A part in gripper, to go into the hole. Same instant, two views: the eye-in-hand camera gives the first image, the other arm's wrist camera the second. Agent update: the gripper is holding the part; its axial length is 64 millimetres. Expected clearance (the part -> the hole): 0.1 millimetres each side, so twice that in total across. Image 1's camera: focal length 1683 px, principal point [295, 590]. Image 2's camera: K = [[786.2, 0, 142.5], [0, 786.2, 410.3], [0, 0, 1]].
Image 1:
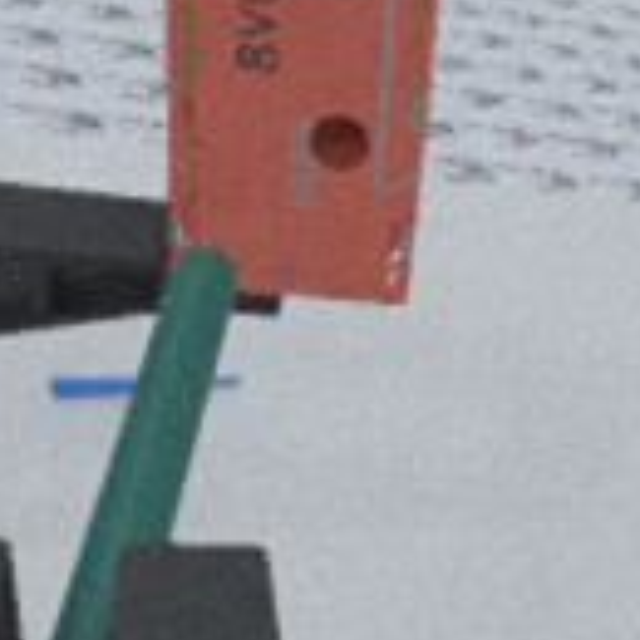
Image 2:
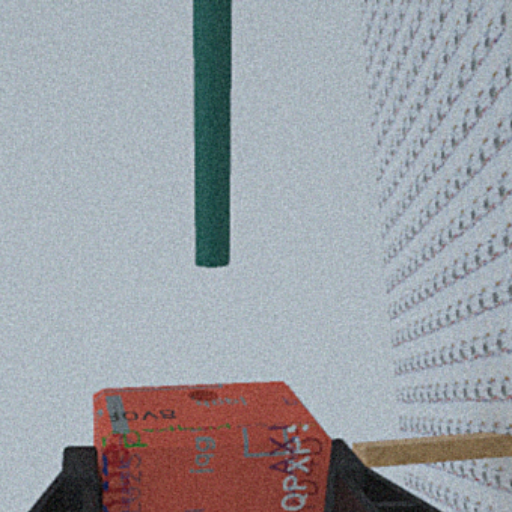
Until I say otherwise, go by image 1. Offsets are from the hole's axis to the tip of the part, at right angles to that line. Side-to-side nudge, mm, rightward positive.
8.9 mm

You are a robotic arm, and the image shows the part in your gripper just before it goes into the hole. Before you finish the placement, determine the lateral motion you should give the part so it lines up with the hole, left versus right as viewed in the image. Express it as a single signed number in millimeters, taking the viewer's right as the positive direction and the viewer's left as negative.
+8.9 mm

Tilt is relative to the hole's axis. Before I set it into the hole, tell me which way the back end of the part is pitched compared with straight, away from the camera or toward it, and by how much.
Toward the camera by 2°

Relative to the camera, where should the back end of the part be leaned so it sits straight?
Away from the camera
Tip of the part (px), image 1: [206, 275]
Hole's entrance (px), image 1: [339, 143]
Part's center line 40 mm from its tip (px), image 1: [118, 570]
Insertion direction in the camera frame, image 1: [0.12, -0.68, 0.73]
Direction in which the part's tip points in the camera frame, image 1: [0.11, -0.65, 0.75]
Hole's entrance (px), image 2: [203, 395]
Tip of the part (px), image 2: [212, 263]
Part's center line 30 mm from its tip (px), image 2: [212, 68]
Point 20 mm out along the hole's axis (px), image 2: [207, 293]
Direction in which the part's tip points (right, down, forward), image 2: [0.03, 0.92, 0.39]
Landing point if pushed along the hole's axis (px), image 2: [206, 414]
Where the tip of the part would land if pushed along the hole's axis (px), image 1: [250, 124]
